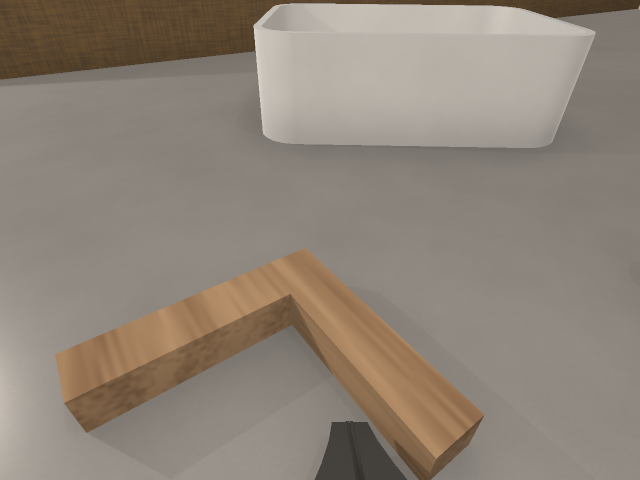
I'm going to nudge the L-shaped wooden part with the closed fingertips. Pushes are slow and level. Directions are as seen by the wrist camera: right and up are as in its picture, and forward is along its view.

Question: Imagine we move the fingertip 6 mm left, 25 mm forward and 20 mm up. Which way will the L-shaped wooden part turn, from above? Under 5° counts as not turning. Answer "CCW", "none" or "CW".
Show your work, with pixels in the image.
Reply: The push goes from (349, 437) to (326, 347).
In the image, it goes mostly up.
The center of mass is at (277, 339). Projected to the push's height, it's at (277, 347).
The push's line passes right of the center of mass.
Pushing up, right of the center of mass, turns it counterclockwise.
Answer: CCW
